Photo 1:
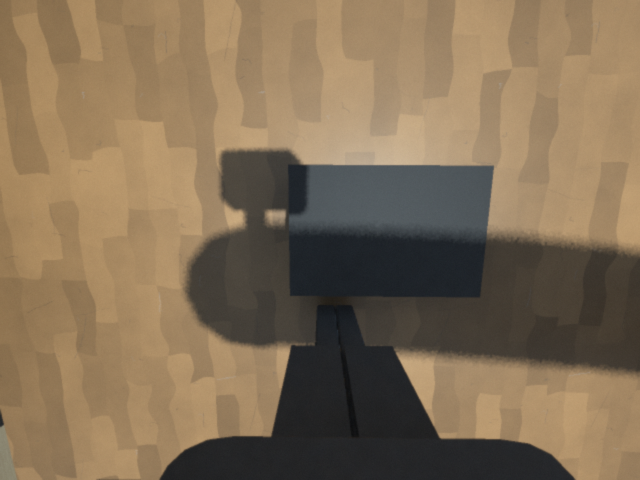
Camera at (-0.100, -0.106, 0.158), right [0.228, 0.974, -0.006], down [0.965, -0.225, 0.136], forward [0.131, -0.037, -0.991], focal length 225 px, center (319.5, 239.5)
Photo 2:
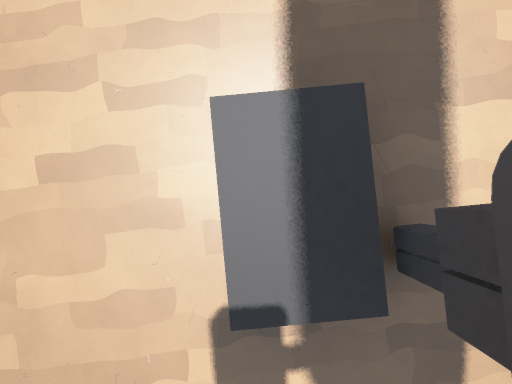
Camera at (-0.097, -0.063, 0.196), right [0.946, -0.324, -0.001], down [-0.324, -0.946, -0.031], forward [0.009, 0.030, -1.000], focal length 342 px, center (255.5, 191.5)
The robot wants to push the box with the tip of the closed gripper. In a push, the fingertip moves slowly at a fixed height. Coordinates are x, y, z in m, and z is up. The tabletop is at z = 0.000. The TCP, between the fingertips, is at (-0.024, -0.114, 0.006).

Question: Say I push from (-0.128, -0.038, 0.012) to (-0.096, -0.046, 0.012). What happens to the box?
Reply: It slides, and turns clockwise by about 5° (seen from above).
